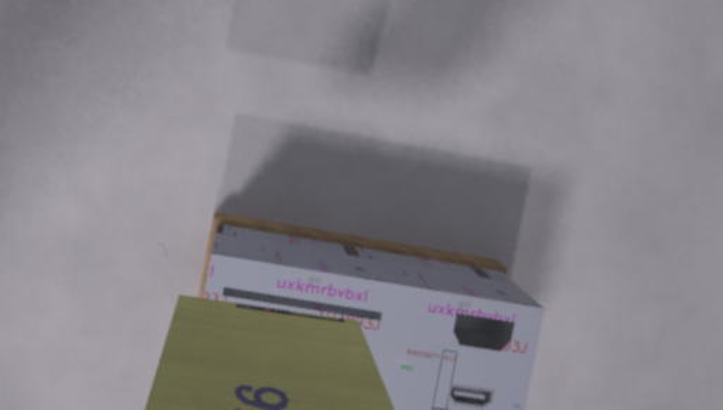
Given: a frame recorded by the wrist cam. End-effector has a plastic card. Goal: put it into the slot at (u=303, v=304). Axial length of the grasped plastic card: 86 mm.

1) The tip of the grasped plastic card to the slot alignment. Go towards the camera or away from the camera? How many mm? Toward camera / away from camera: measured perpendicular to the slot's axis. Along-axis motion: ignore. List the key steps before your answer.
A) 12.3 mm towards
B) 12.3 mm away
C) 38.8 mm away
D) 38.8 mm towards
Tip at [269, 308], slot at [303, 304]
Gap along the axis ≈ 27.2 mm
Pushed straight in, it lands at [266, 274]
Its miss has a component of 35.2 px towards the camera
Scale that way ≈ 2.86 px/mm
Offset = 35.2 / 2.86 = 12.3 mm
Answer: B
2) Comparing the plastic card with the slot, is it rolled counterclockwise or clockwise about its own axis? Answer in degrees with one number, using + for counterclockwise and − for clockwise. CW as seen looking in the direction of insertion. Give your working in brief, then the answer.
Across its tip, its midline runs from [183, 296] to [353, 321]
Matched to the slot, that would run from [183, 295] to [353, 322]
So it's rolled about 1° counterclockwise
Answer: +1
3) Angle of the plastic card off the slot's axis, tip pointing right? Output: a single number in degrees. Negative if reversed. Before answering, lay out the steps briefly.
Tip at [269, 308]
30 mm back along its center line: [273, 361]
If it were straight, that would be at [273, 361]
The difference has a component of 0.0 px left
At about 4.09 px/mm, that's 0.0 / 4.09 = 0.0 mm
Its tail end leans asin(0.0 / 30) = 0° that way
Answer: 0
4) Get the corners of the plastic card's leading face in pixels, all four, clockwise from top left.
[183, 295], [353, 319], [353, 322], [183, 298]
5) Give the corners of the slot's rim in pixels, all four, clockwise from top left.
[223, 287], [382, 312], [380, 320], [222, 295]
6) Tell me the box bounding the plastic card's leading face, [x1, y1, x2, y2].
[183, 295, 353, 322]
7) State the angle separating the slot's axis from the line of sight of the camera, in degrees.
24 deg
